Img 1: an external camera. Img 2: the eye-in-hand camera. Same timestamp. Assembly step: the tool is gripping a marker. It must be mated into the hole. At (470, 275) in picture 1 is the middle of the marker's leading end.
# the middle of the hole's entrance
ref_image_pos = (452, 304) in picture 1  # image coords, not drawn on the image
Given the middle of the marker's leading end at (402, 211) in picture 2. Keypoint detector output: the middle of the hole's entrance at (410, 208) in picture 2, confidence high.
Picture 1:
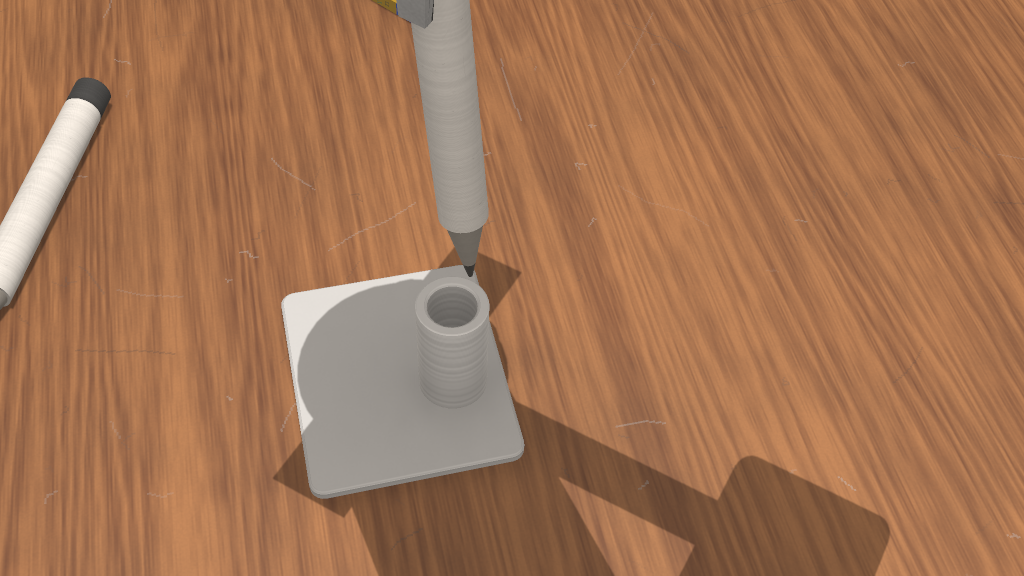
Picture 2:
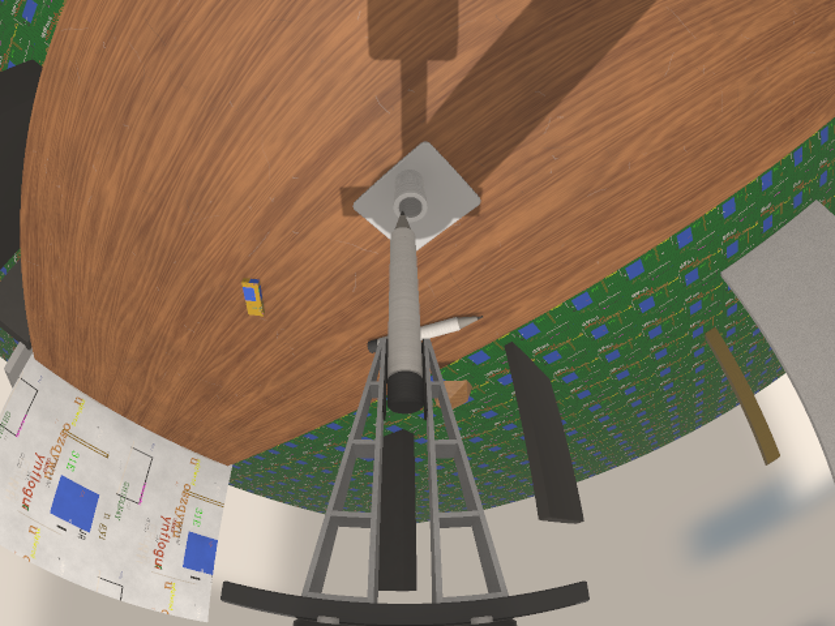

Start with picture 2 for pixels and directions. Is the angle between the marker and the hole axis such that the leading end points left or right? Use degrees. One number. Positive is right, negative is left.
-0.3
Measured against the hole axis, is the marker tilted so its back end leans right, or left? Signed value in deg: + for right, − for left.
0.3
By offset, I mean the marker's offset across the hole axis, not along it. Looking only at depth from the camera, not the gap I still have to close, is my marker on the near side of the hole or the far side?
It's on the near side.
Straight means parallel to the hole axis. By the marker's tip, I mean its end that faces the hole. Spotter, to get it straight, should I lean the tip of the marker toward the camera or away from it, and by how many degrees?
Away from the camera, 5.1°
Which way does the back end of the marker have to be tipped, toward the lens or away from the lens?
Toward the lens
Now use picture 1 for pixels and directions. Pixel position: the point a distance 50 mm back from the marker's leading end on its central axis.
(455, 143)
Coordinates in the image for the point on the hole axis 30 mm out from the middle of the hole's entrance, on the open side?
(451, 236)
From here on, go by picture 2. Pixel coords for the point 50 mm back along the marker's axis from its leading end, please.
(403, 269)
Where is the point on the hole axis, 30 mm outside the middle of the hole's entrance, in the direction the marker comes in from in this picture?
(411, 233)
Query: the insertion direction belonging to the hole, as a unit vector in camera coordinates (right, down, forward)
[-0.01, -0.71, 0.70]
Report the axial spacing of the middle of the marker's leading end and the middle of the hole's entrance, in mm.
10 mm
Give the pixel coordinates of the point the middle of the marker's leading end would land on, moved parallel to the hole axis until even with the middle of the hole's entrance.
(402, 203)
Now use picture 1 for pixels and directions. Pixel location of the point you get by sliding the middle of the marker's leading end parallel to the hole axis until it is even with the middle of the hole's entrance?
(470, 297)
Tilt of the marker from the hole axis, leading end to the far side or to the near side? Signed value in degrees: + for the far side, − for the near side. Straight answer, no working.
-2.3
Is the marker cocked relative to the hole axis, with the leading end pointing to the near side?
yes
